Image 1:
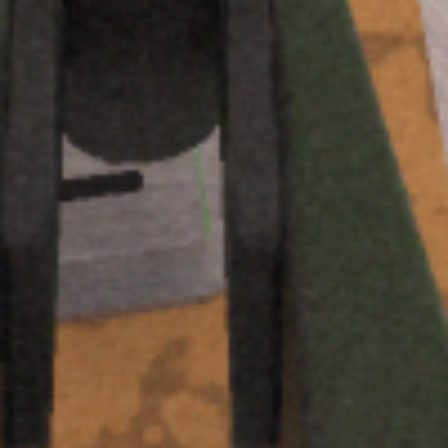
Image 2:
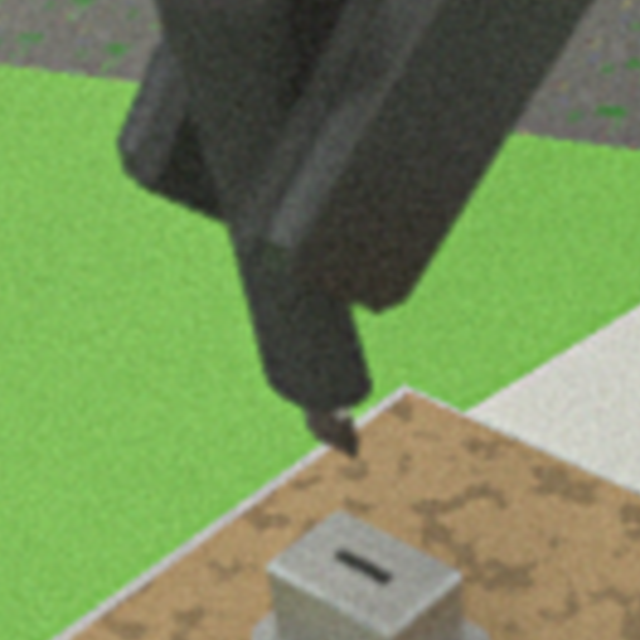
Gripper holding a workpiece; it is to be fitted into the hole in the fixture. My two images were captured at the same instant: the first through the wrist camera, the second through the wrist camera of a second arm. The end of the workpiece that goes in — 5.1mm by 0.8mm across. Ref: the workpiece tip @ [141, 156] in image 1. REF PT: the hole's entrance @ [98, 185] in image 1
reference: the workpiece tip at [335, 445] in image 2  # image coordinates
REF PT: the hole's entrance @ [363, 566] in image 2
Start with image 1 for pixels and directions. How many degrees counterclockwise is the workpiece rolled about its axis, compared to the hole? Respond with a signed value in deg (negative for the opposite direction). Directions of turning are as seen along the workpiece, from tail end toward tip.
-1
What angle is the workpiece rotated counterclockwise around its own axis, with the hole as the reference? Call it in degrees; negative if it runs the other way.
-1
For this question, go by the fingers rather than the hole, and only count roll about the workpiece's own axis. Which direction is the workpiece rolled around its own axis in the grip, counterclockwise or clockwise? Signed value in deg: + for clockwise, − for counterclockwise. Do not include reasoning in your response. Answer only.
-7
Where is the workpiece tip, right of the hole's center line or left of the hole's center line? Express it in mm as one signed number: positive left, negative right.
-2.3
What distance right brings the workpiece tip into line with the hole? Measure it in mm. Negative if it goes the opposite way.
-2.3
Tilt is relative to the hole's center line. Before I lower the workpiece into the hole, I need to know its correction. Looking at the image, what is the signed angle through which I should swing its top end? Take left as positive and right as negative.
-2°
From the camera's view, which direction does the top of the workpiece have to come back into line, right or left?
Right
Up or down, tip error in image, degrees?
Down 9°
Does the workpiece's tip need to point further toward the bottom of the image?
No
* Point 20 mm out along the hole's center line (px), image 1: [105, 116]
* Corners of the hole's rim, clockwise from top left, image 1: [51, 181], [142, 168], [145, 190], [54, 202]
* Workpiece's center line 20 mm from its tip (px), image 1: [141, 22]
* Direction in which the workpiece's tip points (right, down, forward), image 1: [0.00, 0.43, 0.90]
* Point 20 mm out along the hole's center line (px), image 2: [342, 345]
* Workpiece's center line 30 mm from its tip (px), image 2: [241, 88]
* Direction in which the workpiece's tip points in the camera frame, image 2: [0.15, 0.69, 0.71]
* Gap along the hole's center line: 10.1 mm
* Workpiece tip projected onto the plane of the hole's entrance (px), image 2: [346, 550]
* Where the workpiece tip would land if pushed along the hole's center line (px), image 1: [136, 190]
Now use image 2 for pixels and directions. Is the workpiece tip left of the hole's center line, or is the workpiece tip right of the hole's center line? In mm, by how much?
Left, 1.2 mm
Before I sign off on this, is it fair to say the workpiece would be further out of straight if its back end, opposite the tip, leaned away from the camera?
No
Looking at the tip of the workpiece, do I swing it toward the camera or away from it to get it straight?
Toward
